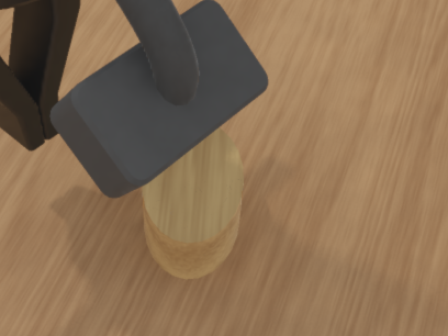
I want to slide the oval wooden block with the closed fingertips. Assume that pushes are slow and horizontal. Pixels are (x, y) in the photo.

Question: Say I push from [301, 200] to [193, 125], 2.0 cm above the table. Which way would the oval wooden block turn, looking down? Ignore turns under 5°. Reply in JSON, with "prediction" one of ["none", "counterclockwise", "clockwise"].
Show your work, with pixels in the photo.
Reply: In the photo, it goes mostly left.
The center of mass is at [192, 197]. Projected to the push's height, it's at [192, 188].
The push's line passes above the center of mass.
Pushing left, above the center of mass, turns it counterclockwise.
Answer: {"prediction": "counterclockwise"}
